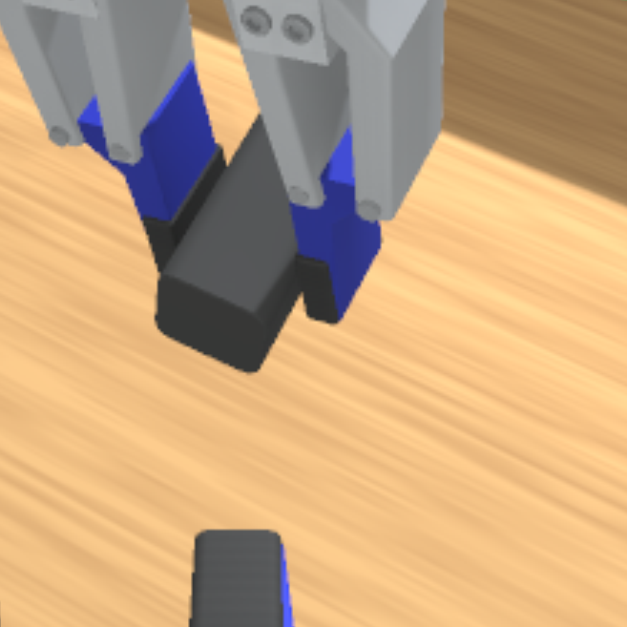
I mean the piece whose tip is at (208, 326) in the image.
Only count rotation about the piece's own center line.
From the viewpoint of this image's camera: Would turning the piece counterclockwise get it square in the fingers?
yes

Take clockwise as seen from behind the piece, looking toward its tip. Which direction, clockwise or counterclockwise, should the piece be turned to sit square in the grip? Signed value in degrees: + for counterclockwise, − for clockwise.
-17

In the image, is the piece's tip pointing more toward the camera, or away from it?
toward
